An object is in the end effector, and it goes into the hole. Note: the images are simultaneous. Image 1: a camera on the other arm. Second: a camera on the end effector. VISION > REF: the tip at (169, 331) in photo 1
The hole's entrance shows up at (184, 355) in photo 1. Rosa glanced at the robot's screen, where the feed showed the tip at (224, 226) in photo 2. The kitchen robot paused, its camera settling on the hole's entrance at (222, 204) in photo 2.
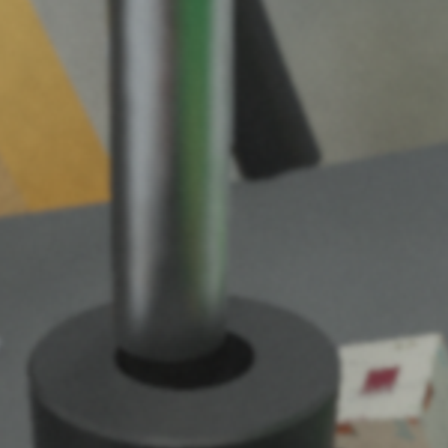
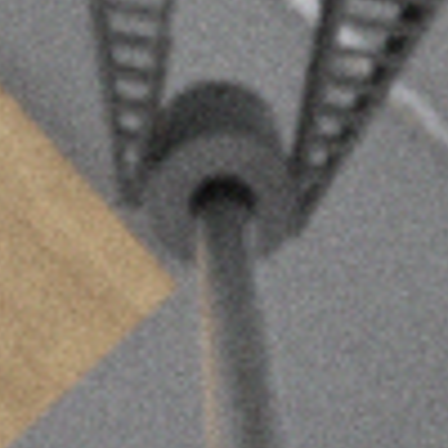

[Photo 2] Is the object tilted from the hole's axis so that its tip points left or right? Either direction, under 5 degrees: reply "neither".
neither
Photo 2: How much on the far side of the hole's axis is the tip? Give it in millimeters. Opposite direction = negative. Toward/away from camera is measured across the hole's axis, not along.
3.4
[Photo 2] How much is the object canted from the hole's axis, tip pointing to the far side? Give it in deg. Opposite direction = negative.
3
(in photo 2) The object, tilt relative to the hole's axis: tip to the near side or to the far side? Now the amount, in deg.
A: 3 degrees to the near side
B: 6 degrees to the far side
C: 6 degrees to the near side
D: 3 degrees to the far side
D
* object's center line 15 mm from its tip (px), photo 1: (169, 144)
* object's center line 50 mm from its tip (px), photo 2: (238, 347)
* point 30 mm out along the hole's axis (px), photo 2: (229, 277)
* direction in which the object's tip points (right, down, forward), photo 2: [0.03, -0.29, 0.96]
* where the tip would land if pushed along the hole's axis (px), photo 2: (224, 225)
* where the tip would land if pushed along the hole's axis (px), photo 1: (169, 335)
